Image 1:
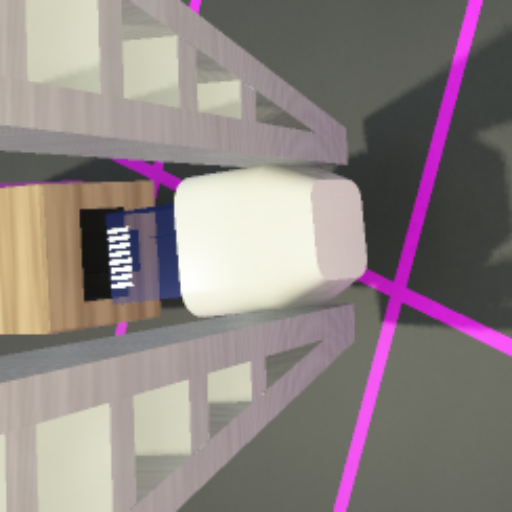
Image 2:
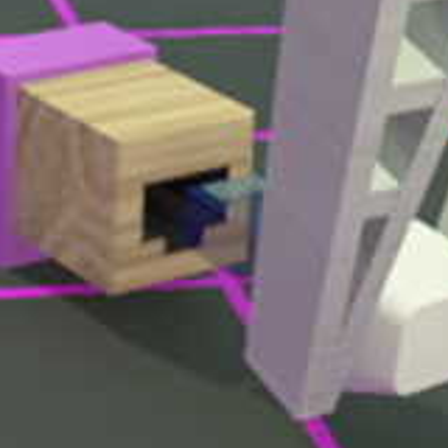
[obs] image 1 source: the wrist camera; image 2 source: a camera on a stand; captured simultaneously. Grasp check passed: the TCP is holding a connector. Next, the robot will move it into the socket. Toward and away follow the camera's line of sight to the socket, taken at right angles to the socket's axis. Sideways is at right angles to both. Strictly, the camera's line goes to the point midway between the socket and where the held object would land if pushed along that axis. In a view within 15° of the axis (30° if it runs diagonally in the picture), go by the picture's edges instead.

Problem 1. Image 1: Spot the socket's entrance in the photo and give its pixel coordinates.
(104, 253)

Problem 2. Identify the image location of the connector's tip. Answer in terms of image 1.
(127, 258)

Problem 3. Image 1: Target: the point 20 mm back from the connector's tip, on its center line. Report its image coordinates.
(247, 241)

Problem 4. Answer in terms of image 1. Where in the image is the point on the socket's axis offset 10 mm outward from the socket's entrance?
(155, 251)

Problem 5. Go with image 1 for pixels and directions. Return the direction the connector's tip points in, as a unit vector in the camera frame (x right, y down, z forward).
[-0.89, 0.14, 0.44]

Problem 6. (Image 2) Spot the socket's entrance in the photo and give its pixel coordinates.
(185, 203)

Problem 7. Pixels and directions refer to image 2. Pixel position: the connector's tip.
(222, 205)

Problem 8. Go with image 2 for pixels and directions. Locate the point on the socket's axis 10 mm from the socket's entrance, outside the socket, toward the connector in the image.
(238, 234)

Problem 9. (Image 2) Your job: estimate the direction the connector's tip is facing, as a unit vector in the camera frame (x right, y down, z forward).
[-0.60, -0.30, 0.74]

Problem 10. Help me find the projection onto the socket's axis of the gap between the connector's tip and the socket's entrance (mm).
7.7 mm

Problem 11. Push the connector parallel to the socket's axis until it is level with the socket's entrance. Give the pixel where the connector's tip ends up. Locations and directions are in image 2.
(181, 183)

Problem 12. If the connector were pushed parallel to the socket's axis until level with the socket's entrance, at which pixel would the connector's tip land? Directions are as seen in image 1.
(88, 260)

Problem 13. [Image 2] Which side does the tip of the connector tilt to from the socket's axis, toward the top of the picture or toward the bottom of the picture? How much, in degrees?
Up, 2.0 deg

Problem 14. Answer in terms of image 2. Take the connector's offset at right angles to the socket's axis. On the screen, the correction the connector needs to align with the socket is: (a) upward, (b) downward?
(b) downward

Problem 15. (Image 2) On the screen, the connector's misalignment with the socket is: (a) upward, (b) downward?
(a) upward

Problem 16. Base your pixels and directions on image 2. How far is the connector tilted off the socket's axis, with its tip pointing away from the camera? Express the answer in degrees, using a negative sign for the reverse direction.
-5.8

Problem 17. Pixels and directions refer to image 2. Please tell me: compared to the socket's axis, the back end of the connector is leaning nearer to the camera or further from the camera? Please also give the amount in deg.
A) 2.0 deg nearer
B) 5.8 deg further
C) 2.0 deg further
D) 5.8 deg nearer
B

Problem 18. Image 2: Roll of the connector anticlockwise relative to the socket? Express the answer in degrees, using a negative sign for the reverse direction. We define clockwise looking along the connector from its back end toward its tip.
-1.6

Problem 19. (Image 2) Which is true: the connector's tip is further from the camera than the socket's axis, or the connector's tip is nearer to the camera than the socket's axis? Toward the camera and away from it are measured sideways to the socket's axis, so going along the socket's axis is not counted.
Nearer

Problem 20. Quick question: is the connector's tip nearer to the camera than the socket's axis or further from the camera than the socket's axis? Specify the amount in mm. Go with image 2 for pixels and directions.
Nearer, 2.0 mm

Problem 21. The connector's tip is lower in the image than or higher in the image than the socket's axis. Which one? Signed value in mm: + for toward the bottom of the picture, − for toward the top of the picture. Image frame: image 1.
0.8

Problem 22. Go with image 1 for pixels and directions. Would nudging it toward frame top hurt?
No

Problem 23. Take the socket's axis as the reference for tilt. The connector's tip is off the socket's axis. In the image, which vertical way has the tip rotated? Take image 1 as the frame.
Down

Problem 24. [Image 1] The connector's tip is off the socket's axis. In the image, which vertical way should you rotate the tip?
Up
